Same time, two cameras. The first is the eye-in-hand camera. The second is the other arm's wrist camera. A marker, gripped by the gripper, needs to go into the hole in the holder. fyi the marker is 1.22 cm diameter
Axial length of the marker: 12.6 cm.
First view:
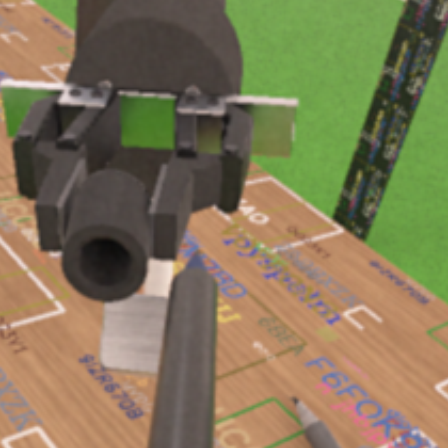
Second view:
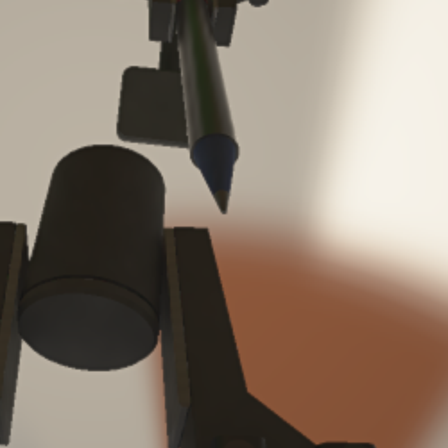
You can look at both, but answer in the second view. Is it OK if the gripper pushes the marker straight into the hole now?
No. Tilt the marker's back end 3 degrees right and 5 degrees towards the camera, pivoting on its leading end. Move the marker 25.1 mm left and 7.9 mm towards the camera. Then guide it straight in.
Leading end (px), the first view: (197, 252)
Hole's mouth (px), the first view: (104, 265)
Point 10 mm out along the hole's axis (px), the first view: (101, 284)
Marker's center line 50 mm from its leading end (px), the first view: (189, 348)
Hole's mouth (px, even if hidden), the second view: (107, 188)
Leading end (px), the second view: (224, 212)
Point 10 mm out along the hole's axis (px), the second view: (112, 158)
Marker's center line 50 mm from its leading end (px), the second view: (205, 98)
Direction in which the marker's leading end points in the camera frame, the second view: [-0.06, 0.61, -0.79]
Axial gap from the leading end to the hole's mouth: 2.4 mm
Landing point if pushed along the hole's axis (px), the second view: (224, 220)
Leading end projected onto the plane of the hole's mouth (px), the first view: (197, 247)
